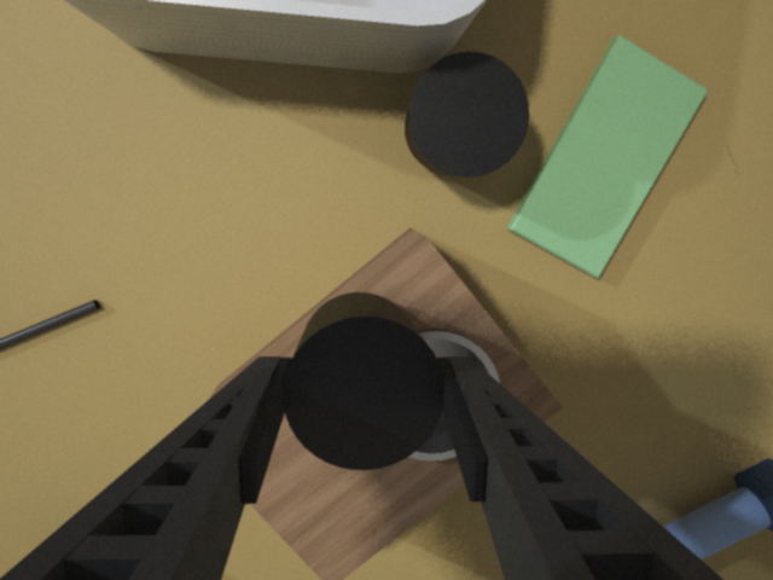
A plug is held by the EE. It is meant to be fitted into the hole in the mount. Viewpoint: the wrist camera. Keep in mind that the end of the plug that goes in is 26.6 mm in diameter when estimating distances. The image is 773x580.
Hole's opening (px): (434, 397)
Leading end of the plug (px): (358, 347)
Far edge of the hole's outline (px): (448, 451)
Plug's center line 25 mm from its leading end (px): (363, 387)
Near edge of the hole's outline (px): (419, 341)
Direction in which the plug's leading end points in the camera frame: [-0.08, -0.19, 0.98]
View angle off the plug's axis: 17°
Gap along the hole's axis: 0.17 cm
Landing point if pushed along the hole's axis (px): (358, 345)

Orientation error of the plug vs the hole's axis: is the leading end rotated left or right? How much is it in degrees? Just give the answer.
Left, 1°

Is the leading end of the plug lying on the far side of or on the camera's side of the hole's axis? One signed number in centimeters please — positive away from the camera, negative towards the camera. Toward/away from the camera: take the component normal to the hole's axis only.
-1.63

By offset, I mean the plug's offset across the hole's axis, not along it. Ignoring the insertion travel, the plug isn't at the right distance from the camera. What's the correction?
Move it farther from the camera.

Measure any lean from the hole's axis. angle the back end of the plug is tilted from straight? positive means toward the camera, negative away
-2°
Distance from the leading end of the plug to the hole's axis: 2.11 cm
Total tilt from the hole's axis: 2°
